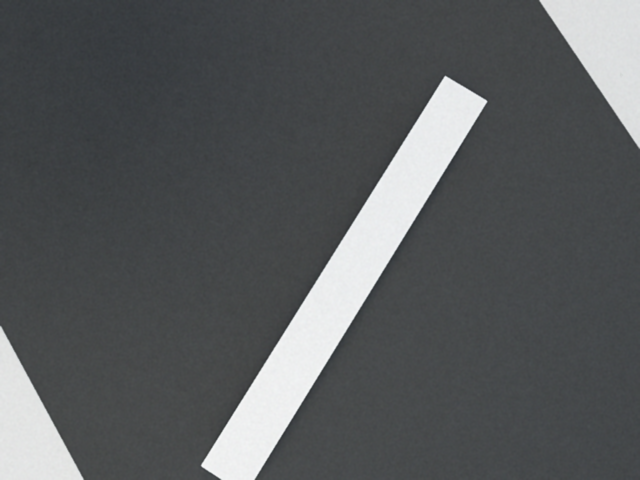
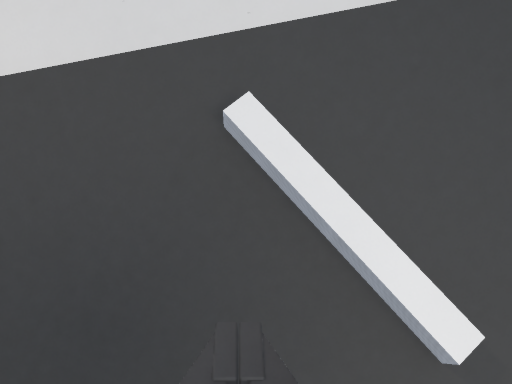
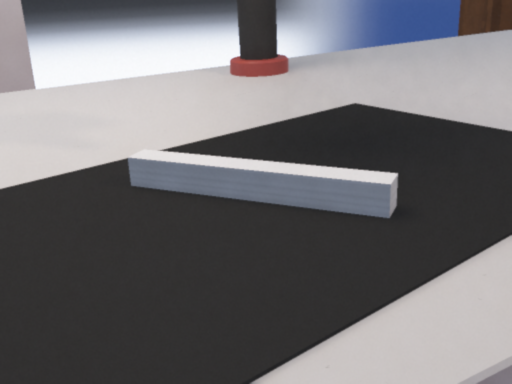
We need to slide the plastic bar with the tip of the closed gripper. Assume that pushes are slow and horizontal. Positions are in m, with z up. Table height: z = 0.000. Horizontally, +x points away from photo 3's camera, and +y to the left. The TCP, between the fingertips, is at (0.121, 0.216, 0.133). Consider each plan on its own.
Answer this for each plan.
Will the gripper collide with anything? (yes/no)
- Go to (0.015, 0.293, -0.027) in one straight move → yes
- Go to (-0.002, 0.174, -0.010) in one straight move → yes
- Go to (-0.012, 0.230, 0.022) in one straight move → no
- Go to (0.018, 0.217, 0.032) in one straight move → no
